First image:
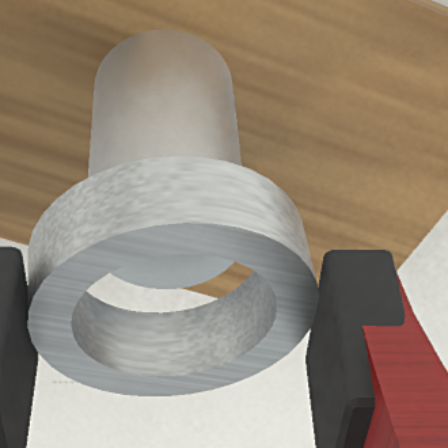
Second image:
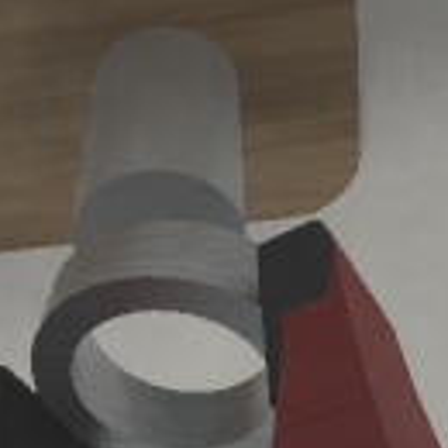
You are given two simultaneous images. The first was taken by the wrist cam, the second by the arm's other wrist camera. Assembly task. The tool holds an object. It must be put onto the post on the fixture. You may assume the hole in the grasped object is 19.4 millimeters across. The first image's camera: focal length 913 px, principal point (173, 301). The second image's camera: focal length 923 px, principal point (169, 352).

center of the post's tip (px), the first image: (166, 232)
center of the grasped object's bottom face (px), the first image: (166, 254)
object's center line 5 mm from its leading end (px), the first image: (171, 294)
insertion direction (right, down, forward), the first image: [-0.02, -0.73, 0.68]
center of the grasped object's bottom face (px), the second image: (183, 326)
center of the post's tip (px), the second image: (159, 240)
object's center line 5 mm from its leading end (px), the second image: (176, 362)
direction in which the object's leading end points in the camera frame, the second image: [0.15, -0.71, 0.69]
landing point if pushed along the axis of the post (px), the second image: (184, 269)
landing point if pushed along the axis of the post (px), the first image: (165, 199)
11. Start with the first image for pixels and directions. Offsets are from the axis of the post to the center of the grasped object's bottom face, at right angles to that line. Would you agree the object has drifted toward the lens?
Yes
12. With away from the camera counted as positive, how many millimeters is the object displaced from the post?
-4.8 mm
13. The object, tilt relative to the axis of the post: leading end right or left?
left
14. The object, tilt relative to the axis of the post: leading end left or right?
left
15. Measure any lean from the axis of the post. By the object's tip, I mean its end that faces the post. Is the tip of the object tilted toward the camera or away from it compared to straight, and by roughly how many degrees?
Toward the camera, 6°
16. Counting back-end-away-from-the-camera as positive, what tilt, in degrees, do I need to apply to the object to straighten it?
-6 degrees
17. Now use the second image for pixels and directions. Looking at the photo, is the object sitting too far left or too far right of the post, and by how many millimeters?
Too far right, 2.7 mm
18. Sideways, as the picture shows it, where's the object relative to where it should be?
Too far right
